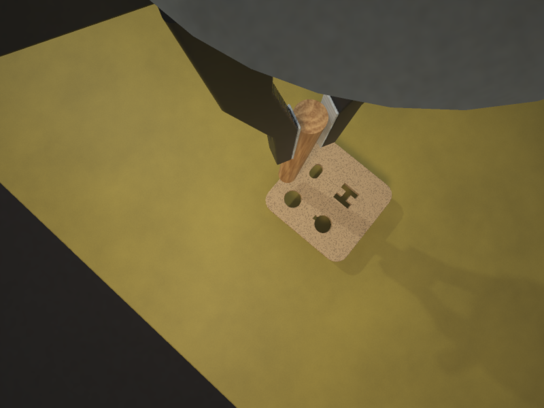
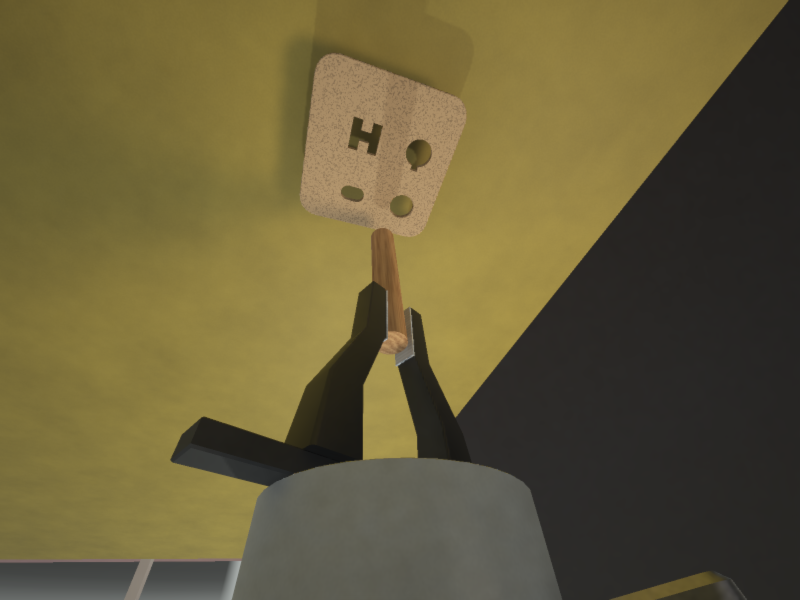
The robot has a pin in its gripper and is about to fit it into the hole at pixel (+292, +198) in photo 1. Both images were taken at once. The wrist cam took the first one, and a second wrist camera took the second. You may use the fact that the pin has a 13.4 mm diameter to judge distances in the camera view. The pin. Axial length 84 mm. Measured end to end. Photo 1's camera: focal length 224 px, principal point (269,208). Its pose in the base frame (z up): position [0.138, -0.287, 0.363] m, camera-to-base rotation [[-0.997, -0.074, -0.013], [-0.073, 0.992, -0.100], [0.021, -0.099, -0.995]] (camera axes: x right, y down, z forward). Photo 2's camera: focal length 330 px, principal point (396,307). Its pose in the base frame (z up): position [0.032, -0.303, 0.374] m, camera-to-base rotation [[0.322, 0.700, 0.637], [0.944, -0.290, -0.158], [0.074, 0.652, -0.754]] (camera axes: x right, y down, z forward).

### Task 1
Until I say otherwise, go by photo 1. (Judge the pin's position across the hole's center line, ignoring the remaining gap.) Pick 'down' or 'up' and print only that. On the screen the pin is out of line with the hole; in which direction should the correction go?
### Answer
down
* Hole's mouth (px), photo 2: (401,206)
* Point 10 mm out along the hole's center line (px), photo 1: (294,197)
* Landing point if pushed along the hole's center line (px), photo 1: (285,179)
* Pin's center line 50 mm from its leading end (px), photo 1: (297,149)
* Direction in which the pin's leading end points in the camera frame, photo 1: [-0.02, 0.10, 0.99]
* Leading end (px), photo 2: (382,238)
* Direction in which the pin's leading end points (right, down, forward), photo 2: [-0.07, -0.65, 0.75]
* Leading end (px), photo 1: (287,174)
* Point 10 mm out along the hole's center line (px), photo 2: (402,214)
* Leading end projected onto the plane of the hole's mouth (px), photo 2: (381,225)
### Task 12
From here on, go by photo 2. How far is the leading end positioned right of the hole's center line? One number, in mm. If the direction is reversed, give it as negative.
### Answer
-14
